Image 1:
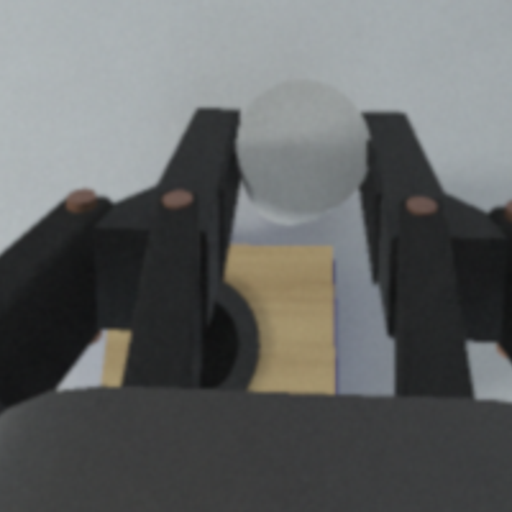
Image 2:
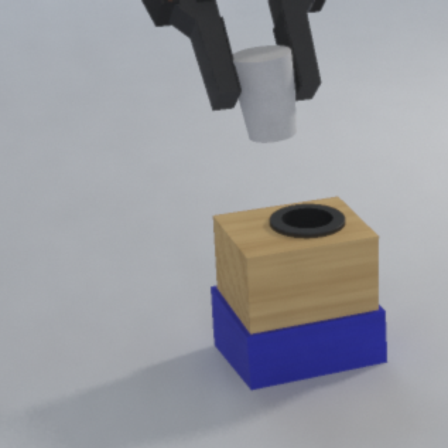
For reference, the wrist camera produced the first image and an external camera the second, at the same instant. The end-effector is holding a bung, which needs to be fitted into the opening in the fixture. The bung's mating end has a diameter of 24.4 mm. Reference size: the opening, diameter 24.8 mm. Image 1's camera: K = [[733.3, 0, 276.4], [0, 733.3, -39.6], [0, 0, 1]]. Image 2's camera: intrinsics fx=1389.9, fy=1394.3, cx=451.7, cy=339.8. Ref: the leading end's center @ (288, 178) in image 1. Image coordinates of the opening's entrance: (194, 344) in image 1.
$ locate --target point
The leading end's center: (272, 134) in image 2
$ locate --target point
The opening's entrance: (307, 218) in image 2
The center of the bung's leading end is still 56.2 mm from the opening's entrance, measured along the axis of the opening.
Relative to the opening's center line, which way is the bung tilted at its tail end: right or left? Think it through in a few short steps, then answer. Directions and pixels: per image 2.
Leading end at (272, 134)
30 mm back along its center line: (262, 67)
If it were straight, that would be at (270, 67)
The difference has a component of 7.9 px left
At about 2.37 px/mm, that's 7.9 / 2.37 = 3.3 mm
Its tail end leans asin(3.3 / 30) = 6° that way, so its leading end points right
So: left
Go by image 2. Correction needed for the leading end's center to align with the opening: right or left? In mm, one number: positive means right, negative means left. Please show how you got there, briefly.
Leading end at (272, 134), opening at (307, 218)
Gap along the axis ≈ 56.2 mm
Pushed straight in, it lands at (276, 252)
Its miss has a component of 31.4 px left
Scale that way ≈ 2.15 px/mm
Offset = 31.4 / 2.15 = 14.6 mm
So: 14.6
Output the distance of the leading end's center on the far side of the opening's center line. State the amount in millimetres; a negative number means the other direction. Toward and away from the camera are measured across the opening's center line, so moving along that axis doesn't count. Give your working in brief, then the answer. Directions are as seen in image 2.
Leading end at (272, 134), opening at (307, 218)
Gap along the axis ≈ 56.2 mm
Pushed straight in, it lands at (276, 252)
Its miss has a component of 34.0 px closer to the camera
Scale that way ≈ 0.88 px/mm
Offset = 34.0 / 0.88 = 38.6 mm
So: -38.6
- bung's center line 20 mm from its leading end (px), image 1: (296, 161)
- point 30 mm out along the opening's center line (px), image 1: (180, 336)
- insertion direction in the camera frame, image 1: [0.02, 0.52, 0.86]
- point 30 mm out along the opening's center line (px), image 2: (306, 159)
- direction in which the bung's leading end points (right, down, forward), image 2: [0.09, 0.89, 0.45]
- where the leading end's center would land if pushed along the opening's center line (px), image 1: (290, 227)
